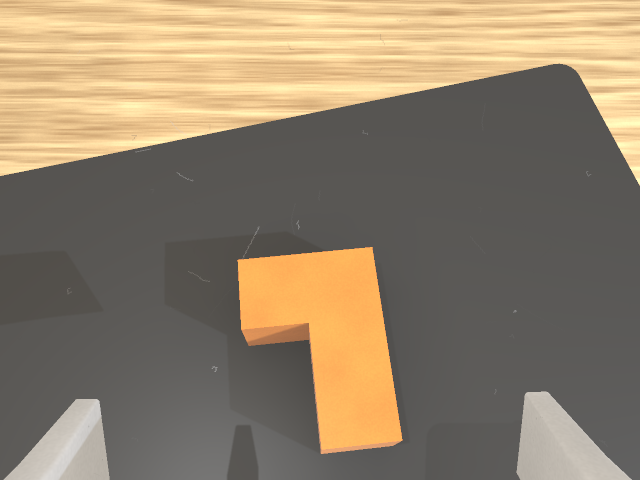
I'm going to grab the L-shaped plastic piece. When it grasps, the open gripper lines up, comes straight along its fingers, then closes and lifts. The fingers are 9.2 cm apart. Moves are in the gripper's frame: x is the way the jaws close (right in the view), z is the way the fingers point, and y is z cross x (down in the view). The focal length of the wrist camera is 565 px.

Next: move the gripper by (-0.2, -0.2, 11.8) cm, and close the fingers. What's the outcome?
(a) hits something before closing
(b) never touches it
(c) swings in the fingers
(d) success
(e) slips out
d

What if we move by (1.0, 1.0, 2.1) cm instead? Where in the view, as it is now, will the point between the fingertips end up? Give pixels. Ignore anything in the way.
(353, 420)

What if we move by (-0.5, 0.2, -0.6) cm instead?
(289, 463)

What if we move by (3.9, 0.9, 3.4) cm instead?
(450, 389)
